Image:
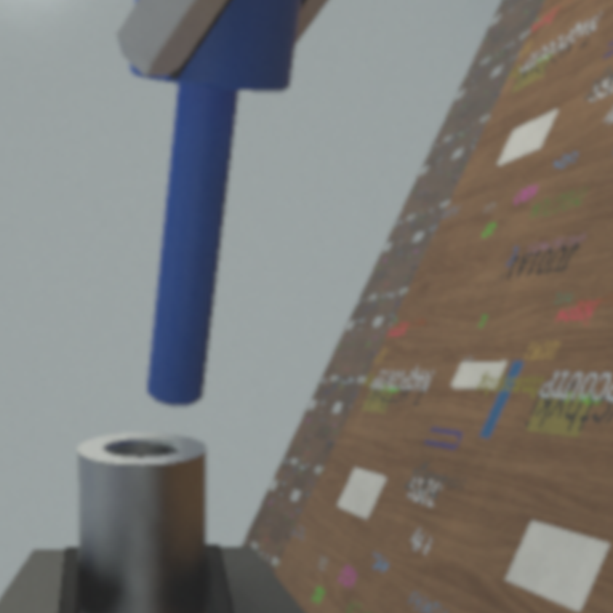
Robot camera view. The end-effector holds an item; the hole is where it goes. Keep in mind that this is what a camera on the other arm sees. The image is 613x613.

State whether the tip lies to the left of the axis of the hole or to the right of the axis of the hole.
right
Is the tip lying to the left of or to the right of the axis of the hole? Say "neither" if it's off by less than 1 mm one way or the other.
right
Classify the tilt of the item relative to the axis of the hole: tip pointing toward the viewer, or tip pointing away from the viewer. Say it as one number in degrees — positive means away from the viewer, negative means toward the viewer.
9
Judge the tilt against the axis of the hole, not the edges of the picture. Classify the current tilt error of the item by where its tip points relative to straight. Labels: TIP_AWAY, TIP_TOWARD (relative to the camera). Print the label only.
TIP_AWAY
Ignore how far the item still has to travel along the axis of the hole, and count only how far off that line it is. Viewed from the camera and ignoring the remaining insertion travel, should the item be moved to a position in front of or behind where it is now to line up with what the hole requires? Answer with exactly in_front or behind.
in_front
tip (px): [174, 398]
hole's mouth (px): [142, 447]
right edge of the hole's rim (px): [178, 447]
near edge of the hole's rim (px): [141, 456]
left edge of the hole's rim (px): [106, 447]
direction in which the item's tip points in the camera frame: [-0.10, 0.96, 0.28]
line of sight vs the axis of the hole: 76 degrees
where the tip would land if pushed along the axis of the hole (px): [174, 429]
